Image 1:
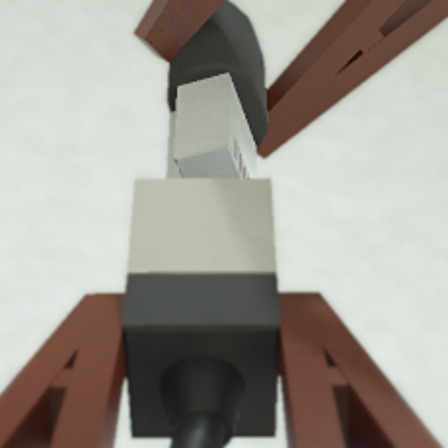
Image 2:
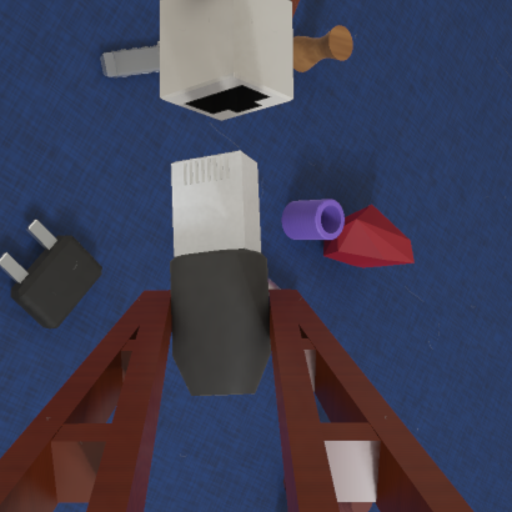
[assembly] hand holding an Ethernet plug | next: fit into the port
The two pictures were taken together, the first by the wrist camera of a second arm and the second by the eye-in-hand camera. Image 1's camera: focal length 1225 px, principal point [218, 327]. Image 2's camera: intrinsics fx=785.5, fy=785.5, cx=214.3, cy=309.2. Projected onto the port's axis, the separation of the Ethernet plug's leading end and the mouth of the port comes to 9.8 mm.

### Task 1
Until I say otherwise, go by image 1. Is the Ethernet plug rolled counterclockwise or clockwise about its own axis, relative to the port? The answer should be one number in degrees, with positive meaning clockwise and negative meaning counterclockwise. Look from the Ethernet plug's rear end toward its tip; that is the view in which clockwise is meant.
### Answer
17
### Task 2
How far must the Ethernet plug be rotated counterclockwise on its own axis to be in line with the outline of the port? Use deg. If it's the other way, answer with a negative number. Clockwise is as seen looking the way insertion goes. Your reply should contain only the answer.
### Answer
17
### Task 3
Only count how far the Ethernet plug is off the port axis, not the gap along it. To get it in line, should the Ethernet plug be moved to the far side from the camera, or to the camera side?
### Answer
To the camera side, 1 mm.
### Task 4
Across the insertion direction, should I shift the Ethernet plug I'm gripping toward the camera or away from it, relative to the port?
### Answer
I should shift it toward the camera.
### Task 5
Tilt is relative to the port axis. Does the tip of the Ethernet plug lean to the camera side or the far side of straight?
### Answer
It leans to the far side, by 3°.
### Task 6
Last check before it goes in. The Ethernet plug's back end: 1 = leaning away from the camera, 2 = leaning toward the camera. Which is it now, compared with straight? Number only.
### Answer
2
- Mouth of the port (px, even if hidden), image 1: [203, 233]
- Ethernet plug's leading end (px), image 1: [217, 190]
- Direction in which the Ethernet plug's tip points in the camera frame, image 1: [0.00, 0.70, -0.72]
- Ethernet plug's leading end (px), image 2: [214, 161]
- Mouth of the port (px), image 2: [226, 100]
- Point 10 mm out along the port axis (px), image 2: [227, 163]
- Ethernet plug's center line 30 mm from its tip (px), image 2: [221, 355]
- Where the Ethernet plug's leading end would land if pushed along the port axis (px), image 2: [214, 99]
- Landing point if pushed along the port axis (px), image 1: [217, 242]
